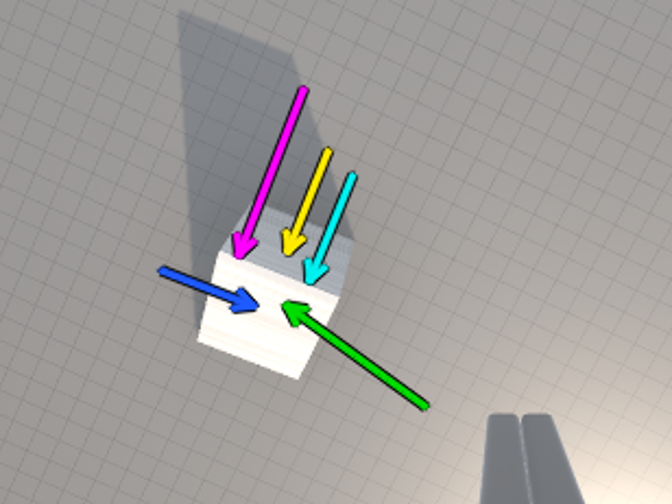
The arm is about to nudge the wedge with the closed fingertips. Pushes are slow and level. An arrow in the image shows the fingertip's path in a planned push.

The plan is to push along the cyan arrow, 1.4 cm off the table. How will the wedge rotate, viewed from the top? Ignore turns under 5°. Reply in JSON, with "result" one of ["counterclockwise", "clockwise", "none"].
{"result": "clockwise"}
